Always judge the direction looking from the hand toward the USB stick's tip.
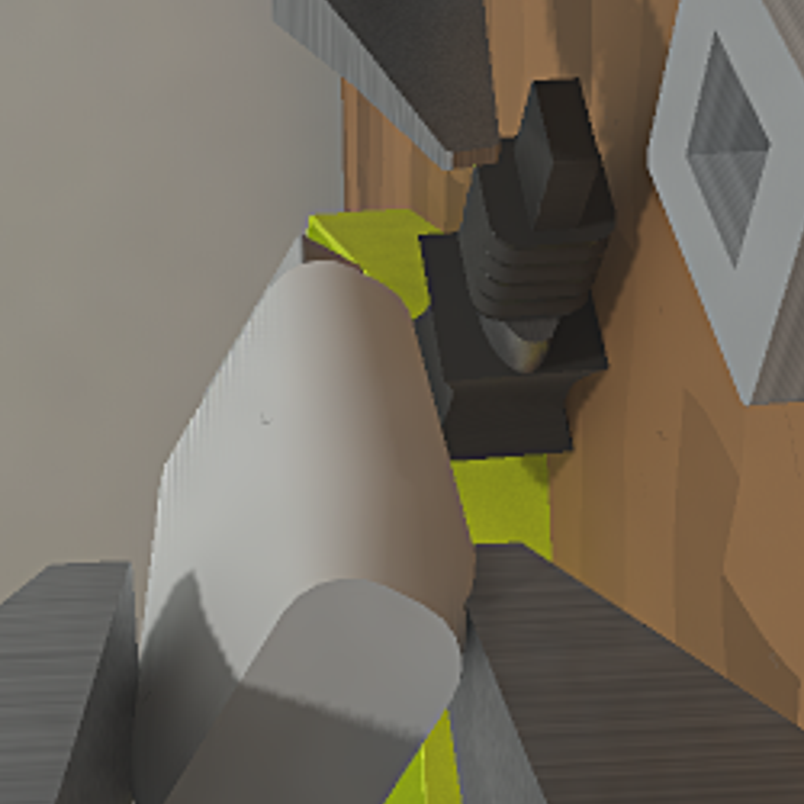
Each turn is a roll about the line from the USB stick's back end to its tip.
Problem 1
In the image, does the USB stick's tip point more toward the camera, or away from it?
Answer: Away

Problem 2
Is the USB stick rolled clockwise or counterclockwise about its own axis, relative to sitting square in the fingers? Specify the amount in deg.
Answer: 32° clockwise
